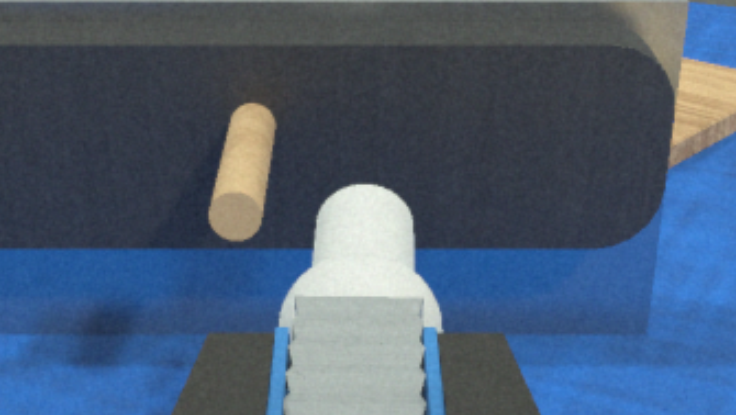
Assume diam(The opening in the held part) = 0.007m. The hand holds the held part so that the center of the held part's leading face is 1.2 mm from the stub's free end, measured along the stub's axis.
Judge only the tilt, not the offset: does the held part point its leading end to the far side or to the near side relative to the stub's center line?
Near side

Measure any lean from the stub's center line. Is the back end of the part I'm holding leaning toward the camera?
No.
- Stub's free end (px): [235, 216]
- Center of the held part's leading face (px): [364, 226]
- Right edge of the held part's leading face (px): [412, 231]
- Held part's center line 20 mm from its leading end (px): [361, 317]
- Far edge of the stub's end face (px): [233, 240]
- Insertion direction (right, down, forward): [0.00, -0.52, 0.85]
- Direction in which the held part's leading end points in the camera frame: [0.03, -0.61, 0.79]
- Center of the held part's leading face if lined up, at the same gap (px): [234, 220]
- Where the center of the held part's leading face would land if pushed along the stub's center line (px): [364, 222]
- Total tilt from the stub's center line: 6°
